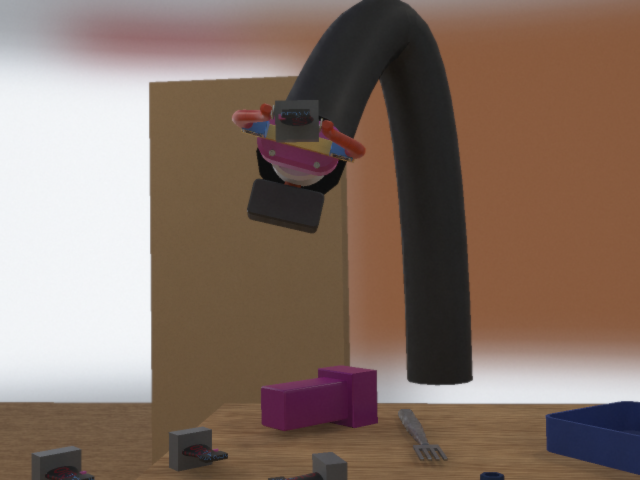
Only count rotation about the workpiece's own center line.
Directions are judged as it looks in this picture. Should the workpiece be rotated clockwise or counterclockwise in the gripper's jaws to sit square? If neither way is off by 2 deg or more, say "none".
clockwise
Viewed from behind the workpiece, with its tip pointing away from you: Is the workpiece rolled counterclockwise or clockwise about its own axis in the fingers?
clockwise
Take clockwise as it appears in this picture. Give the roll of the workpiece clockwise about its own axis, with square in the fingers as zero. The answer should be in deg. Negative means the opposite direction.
-16
